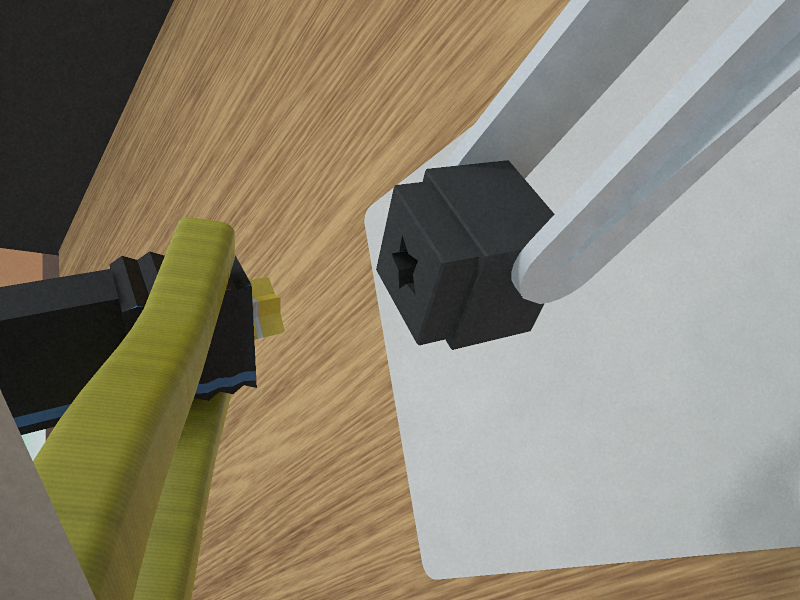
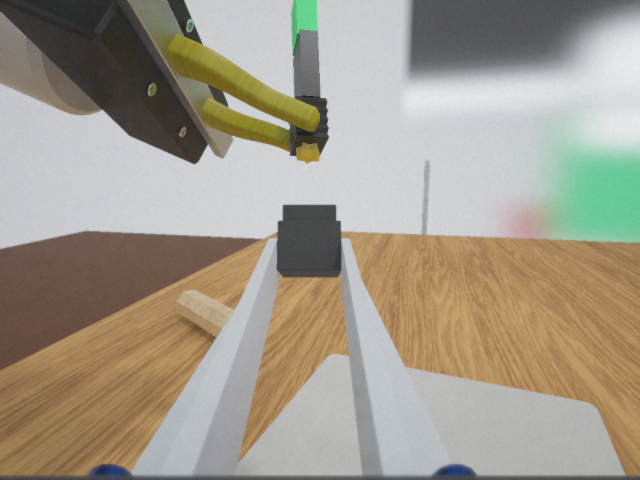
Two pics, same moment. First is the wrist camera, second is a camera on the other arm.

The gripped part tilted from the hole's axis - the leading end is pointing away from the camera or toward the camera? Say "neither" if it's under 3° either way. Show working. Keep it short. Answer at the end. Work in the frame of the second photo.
Leading end at (308,159)
50 mm back along its center line: (304,48)
If it were straight, that would be at (309,48)
The difference has a component of 0.2 px toward the camera
At about 1.56 px/mm, that's 0.2 / 1.56 = 0.1 mm
Its back end leans asin(0.1 / 50) = 0° that way
Final answer: neither
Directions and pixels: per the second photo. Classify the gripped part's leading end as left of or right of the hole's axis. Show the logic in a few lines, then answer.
Leading end at (308,159), hole at (310,211)
Gap along the axis ≈ 22.6 mm
Pushed straight in, it lands at (308,213)
Its miss has a component of 1.8 px left
Scale that way ≈ 2.59 px/mm
Offset = 1.8 / 2.59 = 0.7 mm
Final answer: left
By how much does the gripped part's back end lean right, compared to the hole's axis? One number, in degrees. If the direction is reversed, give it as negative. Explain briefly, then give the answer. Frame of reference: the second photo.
Leading end at (308,159)
50 mm back along its center line: (304,48)
If it were straight, that would be at (309,48)
The difference has a component of 4.4 px left
At about 2.35 px/mm, that's 4.4 / 2.35 = 1.9 mm
Its back end leans asin(1.9 / 50) = 2° that way, so its leading end points right
Final answer: -2
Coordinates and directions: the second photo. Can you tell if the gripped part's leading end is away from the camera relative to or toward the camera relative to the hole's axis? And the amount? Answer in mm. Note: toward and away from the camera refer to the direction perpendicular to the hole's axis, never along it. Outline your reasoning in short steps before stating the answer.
The second photo: leading end at (308,159), hole at (310,211)
The first photo: leading end at (275,307), hole at (404,266)
Let g be the gap along the axis, d the offset away from the second photo's camera, and s the offset to the right in the second photo
s ≈ -0.7 mm
In the second photo it looks 20.9 mm out along the axis: 0.96 g - 0.27 d = 20.9
In the first photo it looks 2.8 mm across the axis (down is positive): 0.7 d - 0.72 s = 2.8
Solving: g = 22.7 mm, d = 3.3 mm
Final answer: away, 3.3 mm
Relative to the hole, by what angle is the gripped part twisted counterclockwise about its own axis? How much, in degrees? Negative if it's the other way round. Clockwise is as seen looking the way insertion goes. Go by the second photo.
12
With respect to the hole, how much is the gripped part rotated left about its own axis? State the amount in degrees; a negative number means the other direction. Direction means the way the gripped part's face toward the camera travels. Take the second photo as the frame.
-12
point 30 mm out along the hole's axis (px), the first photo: (226,297)
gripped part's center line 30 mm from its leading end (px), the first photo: (65,351)
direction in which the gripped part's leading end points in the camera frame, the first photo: [0.88, -0.20, 0.42]
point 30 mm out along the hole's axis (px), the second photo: (310,138)
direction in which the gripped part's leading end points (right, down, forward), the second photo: [0.04, 0.98, -0.19]
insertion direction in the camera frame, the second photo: [0.00, 0.98, -0.20]
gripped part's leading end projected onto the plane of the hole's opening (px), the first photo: (403,283)
